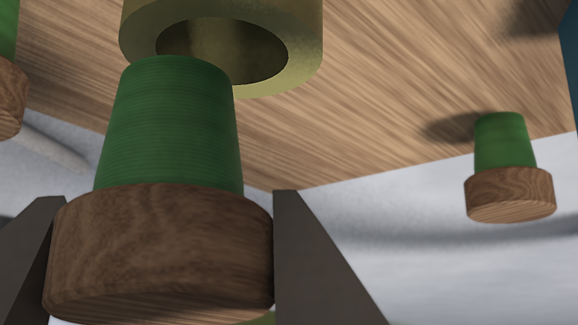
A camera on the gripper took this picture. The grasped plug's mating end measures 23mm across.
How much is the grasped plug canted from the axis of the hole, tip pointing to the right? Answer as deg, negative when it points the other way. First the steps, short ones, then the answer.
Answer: Tip at [177, 86]
30 mm back along its center line: [166, 257]
If it were straight, that would be at [159, 261]
The difference has a component of 7.6 px to the right
At about 6.79 px/mm, that's 7.6 / 6.79 = 1.1 mm
Its rear end leans asin(1.1 / 30) = 2° that way, so its tip points to the left
Answer: -2

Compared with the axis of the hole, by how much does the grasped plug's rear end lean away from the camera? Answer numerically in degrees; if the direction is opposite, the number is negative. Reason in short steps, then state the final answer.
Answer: If it were straight, the grasped plug would be seen about 63° from end-on
It's seen about 58° from end-on
Its rear end leans 63 - 58 = 5° nearer to the camera, so its tip points further from the camera
Answer: -5

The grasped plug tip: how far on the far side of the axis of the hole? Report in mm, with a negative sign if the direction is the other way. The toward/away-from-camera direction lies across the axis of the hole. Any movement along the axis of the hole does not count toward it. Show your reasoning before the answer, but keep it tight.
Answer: Tip at [177, 86], hole at [222, 54]
Gap along the axis ≈ 6.2 mm
Pushed straight in, it lands at [180, 55]
Its miss has a component of 5.0 px further from the camera
Scale that way ≈ 2.84 px/mm
Offset = 5.0 / 2.84 = 1.8 mm
Answer: +1.8

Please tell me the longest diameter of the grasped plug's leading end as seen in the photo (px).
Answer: 112

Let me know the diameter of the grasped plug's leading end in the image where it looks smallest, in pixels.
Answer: 57

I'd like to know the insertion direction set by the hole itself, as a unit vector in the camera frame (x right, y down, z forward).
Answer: [0.01, -0.93, 0.37]

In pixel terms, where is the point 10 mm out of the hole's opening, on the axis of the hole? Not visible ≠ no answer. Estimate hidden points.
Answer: [219, 106]

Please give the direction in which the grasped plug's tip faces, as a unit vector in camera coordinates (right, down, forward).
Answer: [-0.05, -0.89, 0.44]
